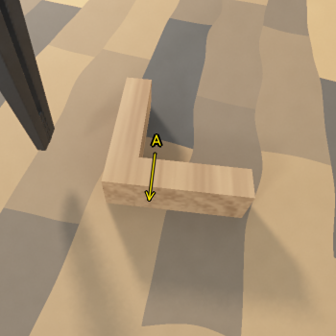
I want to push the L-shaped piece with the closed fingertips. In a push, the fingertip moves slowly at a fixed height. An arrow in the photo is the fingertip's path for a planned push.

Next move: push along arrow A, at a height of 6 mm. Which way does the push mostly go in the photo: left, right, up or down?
down

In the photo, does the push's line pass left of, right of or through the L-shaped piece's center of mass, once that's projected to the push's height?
Through it

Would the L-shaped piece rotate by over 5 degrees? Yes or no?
No
